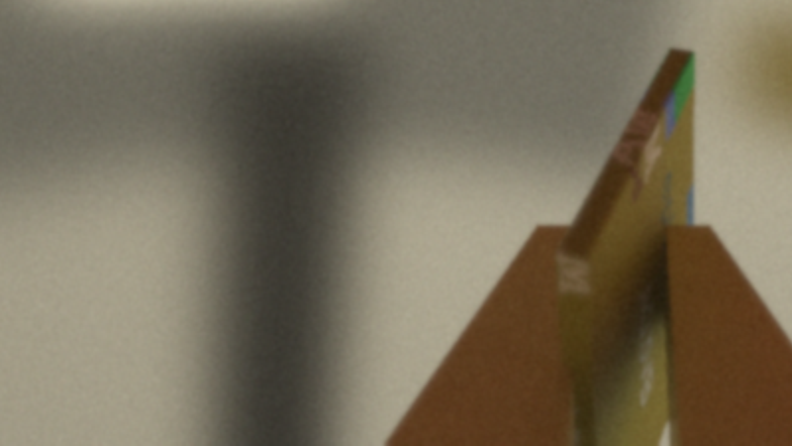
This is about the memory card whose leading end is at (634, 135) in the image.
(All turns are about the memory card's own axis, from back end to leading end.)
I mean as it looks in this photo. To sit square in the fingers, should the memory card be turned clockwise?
no
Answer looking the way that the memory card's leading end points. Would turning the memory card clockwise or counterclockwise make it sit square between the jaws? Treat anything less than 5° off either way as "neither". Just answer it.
clockwise
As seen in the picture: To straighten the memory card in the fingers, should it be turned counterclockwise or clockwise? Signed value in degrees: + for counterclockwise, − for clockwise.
19
